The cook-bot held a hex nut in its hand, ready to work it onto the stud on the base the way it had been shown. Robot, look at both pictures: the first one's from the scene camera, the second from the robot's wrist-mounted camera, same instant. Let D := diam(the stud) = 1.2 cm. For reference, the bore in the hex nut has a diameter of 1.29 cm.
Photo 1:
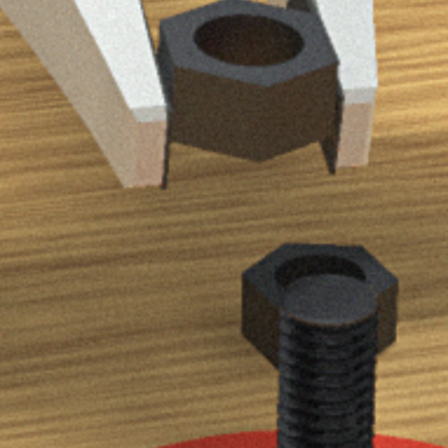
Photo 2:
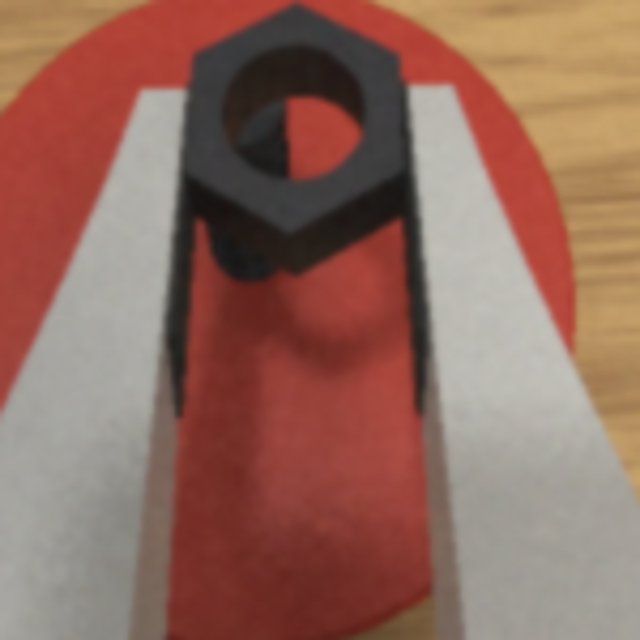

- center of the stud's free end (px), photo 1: (329, 296)
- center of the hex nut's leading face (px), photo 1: (243, 117)
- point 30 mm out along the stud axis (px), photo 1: (335, 63)
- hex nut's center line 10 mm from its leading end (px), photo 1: (248, 41)
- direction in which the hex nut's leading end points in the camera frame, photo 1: [-0.07, 0.85, 0.52]
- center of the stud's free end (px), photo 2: (234, 99)
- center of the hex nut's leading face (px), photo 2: (299, 160)
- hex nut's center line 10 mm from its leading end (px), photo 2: (293, 110)
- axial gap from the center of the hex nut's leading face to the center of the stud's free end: 17 mm
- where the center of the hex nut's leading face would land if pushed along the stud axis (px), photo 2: (301, 224)
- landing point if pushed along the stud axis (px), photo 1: (241, 247)
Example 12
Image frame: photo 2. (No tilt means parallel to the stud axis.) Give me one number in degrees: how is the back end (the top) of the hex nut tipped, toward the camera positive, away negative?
-4°
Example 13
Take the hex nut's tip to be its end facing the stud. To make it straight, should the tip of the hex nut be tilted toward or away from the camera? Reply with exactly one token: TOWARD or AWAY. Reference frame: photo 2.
AWAY
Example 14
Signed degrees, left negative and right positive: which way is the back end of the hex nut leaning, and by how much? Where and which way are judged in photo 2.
-2°
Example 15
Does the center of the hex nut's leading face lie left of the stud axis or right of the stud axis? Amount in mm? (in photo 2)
right, 6 mm
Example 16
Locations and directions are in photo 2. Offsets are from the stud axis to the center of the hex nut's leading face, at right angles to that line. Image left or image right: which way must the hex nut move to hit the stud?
Image left
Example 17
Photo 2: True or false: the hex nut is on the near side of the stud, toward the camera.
True
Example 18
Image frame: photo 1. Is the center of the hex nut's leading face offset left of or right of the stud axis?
left
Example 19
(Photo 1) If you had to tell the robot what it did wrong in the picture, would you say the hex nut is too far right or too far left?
I'd say it's too far left.
